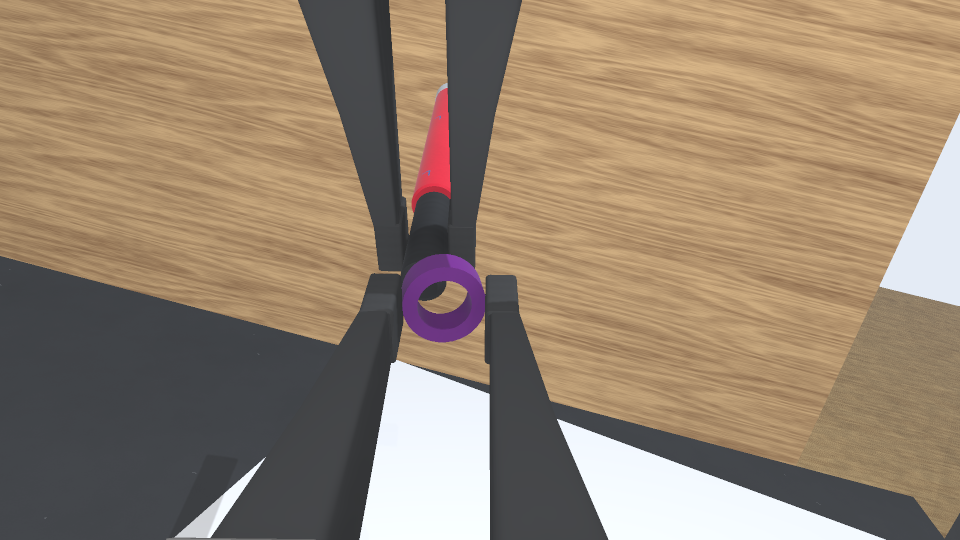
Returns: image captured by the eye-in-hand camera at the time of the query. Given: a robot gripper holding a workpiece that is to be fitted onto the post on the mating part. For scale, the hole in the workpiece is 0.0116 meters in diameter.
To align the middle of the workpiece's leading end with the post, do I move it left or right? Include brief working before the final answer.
Leading end at [441, 290], post at [422, 286]
Gap along the axis ≈ 4.8 mm
Pushed straight on, it lands at [442, 279]
Its miss has a component of 19.5 px right
Scale that way ≈ 4.36 px/mm
Offset = 19.5 / 4.36 = 4.5 mm
Answer: left

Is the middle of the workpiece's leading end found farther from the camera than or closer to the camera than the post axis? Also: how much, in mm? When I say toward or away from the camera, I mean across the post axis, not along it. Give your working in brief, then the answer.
Leading end at [441, 290], post at [422, 286]
Gap along the axis ≈ 4.8 mm
Pushed straight on, it lands at [442, 279]
Its miss has a component of 9.7 px closer to the camera
Scale that way ≈ 3.66 px/mm
Offset = 9.7 / 3.66 = 2.7 mm
Answer: closer, 2.7 mm

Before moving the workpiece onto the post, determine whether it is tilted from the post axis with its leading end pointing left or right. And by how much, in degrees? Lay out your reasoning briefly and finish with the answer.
Leading end at [441, 290]
10 mm back along its center line: [445, 311]
If it were straight, that would be at [438, 316]
The difference has a component of 6.0 px right
At about 4.8 px/mm, that's 6.0 / 4.8 = 1.2 mm
Its rear end leans asin(1.2 / 10) = 7° that way, so its leading end points left
Answer: left, 7°

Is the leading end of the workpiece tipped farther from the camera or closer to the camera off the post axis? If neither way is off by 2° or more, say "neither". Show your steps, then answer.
Leading end at [441, 290]
10 mm back along its center line: [445, 311]
If it were straight, that would be at [438, 316]
The difference has a component of 5.8 px closer to the camera
At about 3.92 px/mm, that's 5.8 / 3.92 = 1.5 mm
Its rear end leans asin(1.5 / 10) = 9° that way, so its leading end points farther from the camera
Answer: farther
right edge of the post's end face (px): [437, 288]
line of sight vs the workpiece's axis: 26°
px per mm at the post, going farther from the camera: 3.6
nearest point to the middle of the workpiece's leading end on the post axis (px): [420, 297]
